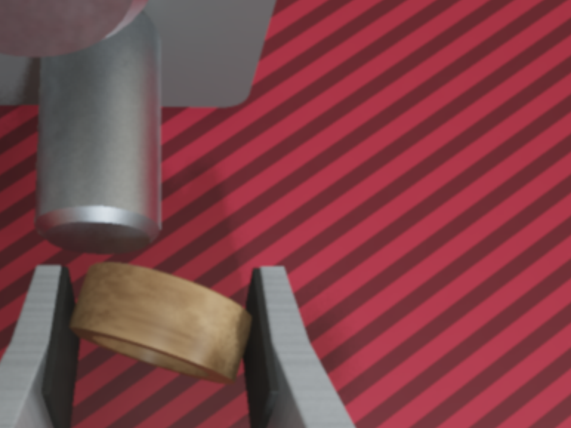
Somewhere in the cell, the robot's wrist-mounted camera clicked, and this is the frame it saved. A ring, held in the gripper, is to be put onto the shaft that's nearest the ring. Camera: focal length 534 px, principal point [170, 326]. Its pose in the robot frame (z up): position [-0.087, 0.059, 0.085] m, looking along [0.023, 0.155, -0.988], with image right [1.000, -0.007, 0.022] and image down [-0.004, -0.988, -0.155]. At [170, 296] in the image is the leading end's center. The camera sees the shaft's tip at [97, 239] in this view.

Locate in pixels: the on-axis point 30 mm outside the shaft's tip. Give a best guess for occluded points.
[94, 389]
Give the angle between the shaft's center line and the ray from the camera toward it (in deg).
72°
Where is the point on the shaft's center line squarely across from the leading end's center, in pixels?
[96, 287]
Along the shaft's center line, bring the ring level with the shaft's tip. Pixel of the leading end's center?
[170, 252]
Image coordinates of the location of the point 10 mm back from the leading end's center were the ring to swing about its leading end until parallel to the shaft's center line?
[170, 342]
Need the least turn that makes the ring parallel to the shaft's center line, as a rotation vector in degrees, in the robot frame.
[0, 0, 18]
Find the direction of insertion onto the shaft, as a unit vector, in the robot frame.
[0.01, 1.00, 0.00]
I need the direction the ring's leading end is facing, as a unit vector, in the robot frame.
[0.31, 0.95, -0.01]
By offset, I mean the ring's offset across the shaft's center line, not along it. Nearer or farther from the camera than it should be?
farther
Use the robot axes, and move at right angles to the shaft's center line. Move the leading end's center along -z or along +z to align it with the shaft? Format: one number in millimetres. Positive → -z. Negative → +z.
-8.8
